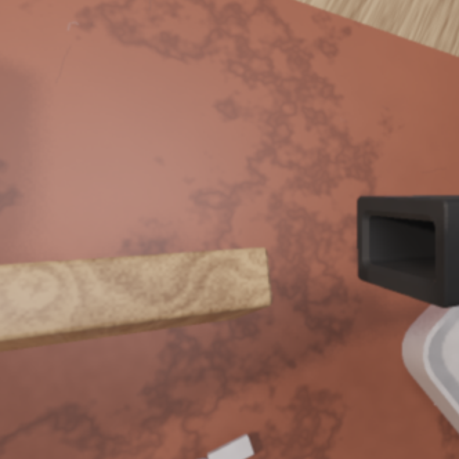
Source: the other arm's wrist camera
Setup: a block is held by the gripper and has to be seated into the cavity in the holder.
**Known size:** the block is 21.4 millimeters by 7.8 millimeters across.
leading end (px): [249, 286]
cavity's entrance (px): [394, 245]
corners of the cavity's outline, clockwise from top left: [364, 215], [431, 221], [431, 282], [364, 263]
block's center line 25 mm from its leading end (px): [38, 309]
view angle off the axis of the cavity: 60°
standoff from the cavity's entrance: 24.8 mm
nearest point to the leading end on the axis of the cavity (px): [249, 256]
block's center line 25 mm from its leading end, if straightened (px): [38, 309]
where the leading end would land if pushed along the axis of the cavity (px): [395, 270]
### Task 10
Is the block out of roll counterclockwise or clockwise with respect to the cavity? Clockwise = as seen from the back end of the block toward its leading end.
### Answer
counterclockwise
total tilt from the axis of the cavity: 0°
